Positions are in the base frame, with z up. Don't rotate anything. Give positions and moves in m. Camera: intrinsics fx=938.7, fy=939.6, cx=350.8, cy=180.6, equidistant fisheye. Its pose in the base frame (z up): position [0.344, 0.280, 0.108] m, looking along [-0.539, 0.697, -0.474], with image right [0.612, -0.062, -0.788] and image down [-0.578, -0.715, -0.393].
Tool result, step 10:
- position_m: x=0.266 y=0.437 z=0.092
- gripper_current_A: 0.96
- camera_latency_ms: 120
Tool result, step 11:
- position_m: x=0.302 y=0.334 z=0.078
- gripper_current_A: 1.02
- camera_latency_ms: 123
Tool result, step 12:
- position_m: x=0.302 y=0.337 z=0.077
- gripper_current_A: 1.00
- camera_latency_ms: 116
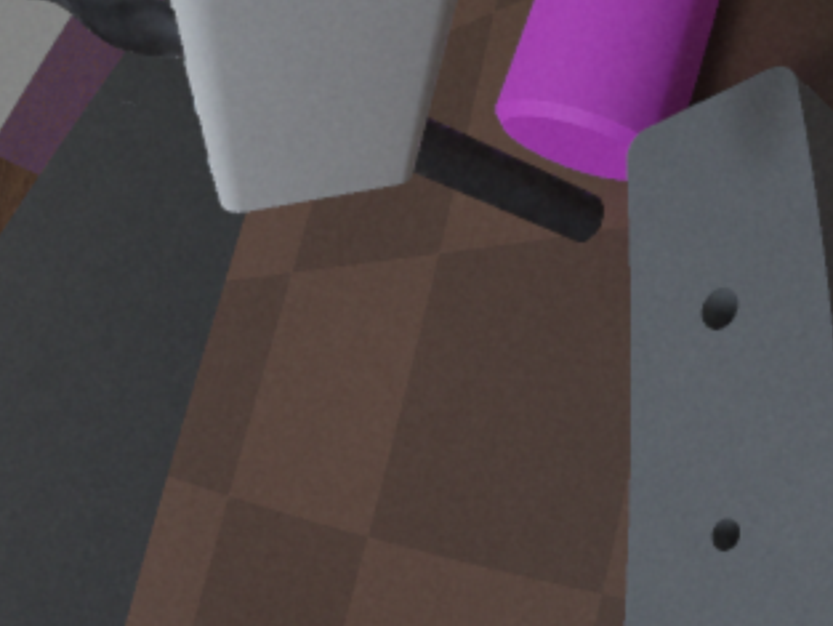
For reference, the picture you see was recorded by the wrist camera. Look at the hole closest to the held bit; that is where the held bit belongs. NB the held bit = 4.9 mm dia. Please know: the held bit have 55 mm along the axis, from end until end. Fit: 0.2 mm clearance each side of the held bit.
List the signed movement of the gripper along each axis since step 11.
x=0.000 y=0.003 z=-0.001
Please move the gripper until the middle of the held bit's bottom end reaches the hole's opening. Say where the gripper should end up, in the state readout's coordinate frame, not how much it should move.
x=0.300 y=0.338 z=0.050
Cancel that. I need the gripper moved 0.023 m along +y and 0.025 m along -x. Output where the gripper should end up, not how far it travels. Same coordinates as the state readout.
x=0.277 y=0.360 z=0.077
